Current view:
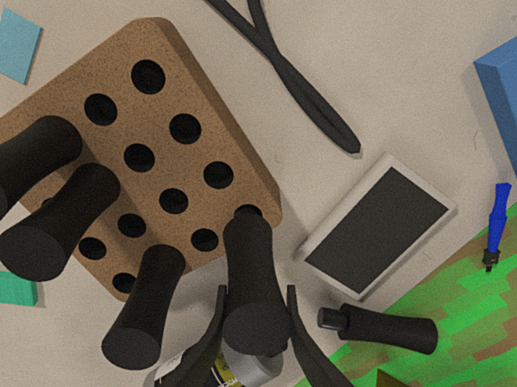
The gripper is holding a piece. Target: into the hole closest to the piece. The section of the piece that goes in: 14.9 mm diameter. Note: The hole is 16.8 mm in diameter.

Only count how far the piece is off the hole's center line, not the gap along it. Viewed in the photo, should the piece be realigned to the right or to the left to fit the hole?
Right
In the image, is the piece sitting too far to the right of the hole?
No
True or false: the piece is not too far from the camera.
False
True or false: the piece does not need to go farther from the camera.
True
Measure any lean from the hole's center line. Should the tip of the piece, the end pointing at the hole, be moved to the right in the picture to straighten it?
Yes
